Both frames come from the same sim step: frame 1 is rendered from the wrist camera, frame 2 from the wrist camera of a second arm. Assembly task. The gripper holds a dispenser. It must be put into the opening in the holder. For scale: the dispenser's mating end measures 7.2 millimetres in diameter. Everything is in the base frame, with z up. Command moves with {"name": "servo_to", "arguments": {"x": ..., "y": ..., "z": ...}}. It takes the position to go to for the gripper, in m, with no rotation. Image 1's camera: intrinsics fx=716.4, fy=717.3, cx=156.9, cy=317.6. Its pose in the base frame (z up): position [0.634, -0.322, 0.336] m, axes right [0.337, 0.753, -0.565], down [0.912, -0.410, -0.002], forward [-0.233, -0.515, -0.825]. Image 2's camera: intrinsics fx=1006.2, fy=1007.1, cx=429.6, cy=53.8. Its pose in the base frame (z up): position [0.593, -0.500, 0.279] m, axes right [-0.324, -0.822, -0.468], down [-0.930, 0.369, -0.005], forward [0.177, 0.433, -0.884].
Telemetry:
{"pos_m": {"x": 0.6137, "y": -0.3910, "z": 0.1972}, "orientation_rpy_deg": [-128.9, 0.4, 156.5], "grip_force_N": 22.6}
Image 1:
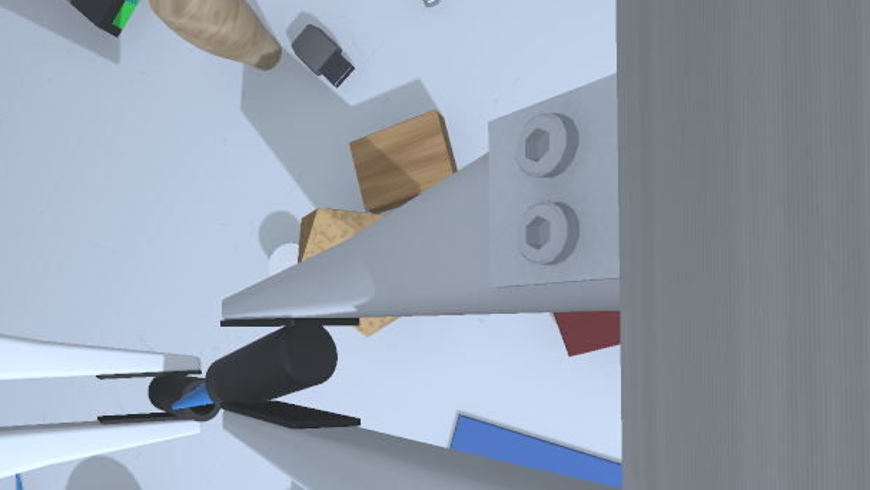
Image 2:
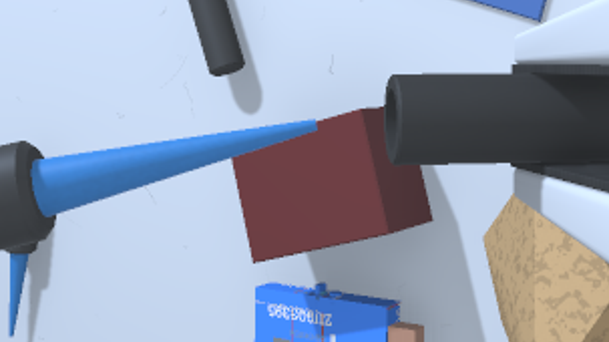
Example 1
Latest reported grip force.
22.6 N
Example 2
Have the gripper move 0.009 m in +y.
{"name": "servo_to", "arguments": {"x": 0.6137, "y": -0.3820, "z": 0.1972}}
